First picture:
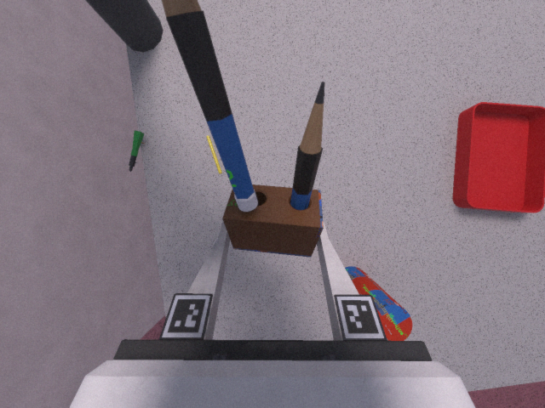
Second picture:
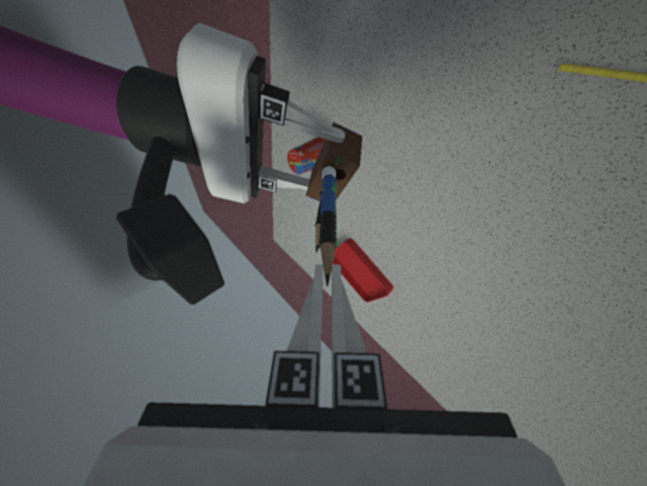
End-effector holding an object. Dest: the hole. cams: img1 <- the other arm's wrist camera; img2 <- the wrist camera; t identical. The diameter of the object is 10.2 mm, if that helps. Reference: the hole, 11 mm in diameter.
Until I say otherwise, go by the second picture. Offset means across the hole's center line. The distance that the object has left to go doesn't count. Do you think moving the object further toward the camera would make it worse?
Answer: Yes
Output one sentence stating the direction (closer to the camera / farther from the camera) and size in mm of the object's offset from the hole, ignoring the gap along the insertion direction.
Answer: The object is 5.0 mm closer to the camera.
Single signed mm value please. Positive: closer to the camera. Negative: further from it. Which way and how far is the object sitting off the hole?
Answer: 5.0
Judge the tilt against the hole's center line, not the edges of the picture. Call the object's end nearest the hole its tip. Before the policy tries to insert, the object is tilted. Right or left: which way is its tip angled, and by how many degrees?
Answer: Left, 6 degrees
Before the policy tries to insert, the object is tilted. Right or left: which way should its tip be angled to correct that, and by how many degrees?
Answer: Right, 6 degrees
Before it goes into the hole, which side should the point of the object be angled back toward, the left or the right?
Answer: It should be angled back toward the right.
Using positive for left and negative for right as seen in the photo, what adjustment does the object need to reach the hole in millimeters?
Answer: -7.7 mm
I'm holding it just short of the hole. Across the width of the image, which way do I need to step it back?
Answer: To the right.
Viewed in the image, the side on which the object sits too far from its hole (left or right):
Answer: Left
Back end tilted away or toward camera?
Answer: toward
